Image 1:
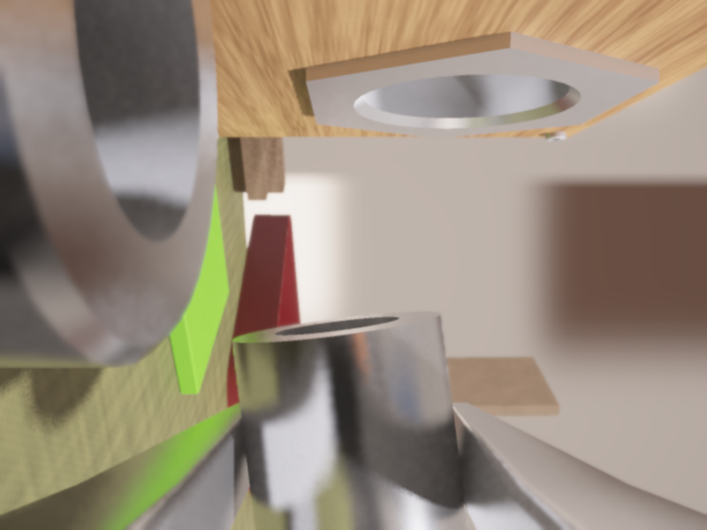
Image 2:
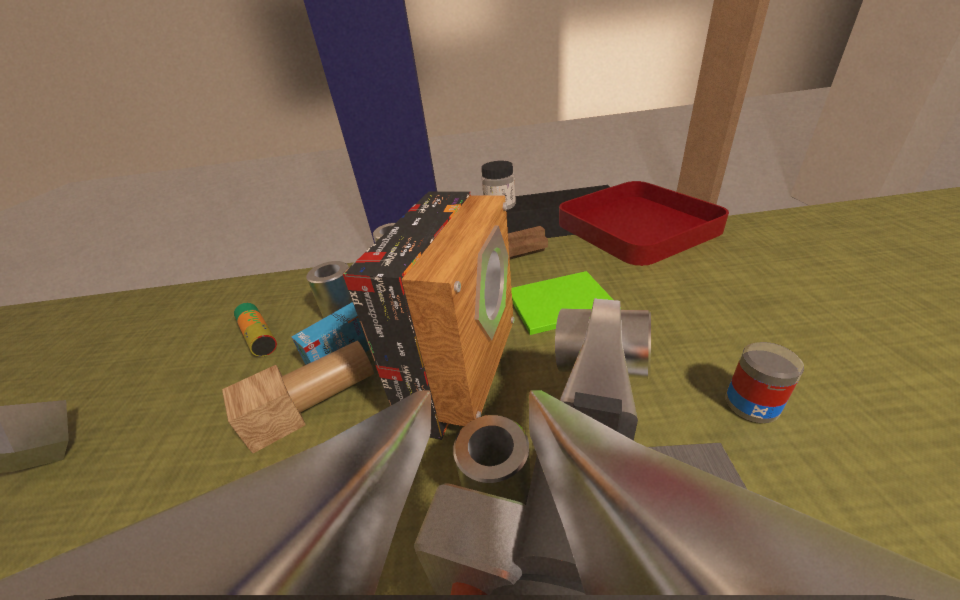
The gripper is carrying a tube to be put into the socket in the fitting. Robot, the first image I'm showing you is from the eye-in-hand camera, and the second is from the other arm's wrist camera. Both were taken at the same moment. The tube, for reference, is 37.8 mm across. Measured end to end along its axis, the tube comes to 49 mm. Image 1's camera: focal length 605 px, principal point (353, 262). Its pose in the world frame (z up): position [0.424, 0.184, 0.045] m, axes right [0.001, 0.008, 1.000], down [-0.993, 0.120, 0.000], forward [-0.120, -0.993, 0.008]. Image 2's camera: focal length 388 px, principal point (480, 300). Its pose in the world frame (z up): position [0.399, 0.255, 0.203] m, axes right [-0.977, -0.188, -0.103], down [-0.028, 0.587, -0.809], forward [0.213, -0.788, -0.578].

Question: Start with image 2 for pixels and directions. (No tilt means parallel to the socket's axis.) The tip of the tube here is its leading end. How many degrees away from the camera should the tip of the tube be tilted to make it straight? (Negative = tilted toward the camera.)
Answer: -6°

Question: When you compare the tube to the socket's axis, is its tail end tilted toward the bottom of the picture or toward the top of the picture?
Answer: up

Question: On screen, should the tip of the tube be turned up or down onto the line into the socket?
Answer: up

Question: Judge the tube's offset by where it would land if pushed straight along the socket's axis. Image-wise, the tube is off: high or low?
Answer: Low

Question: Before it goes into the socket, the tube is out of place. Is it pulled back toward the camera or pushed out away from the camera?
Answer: Pushed out
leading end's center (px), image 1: (337, 325)
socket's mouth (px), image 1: (463, 106)
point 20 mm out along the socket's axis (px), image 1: (463, 202)
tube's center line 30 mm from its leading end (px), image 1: (357, 490)
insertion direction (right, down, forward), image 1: [0.00, -1.00, -0.02]
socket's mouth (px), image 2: (495, 284)
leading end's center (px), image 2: (561, 339)
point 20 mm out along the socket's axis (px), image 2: (526, 286)
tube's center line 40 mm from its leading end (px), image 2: (632, 343)
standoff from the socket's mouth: 43.6 mm
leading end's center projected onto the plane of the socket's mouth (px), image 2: (492, 331)
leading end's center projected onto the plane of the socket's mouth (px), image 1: (337, 84)
